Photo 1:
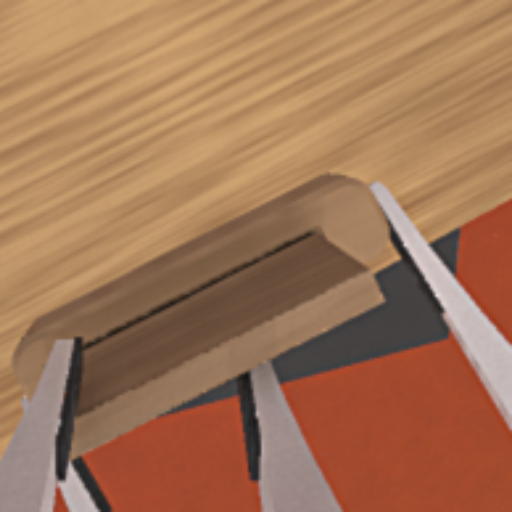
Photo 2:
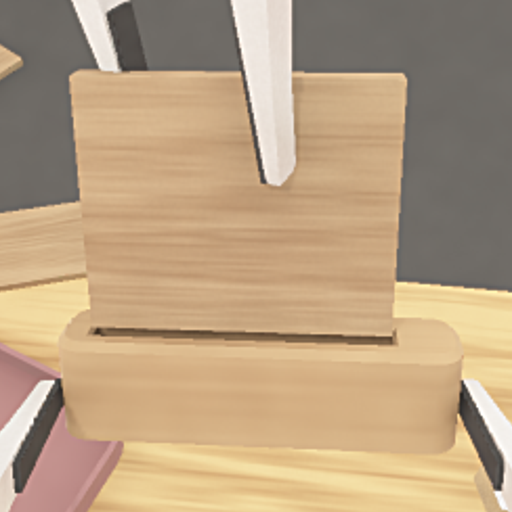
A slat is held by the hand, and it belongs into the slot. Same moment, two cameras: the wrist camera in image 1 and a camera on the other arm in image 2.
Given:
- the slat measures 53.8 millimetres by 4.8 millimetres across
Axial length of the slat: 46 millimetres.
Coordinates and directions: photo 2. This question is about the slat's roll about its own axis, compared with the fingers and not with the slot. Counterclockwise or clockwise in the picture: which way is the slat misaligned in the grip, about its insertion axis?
counterclockwise
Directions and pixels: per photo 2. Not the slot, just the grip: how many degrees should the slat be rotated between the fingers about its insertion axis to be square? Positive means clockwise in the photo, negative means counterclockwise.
27°
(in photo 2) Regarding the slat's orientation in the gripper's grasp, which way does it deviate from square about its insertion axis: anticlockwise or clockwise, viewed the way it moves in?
Anticlockwise
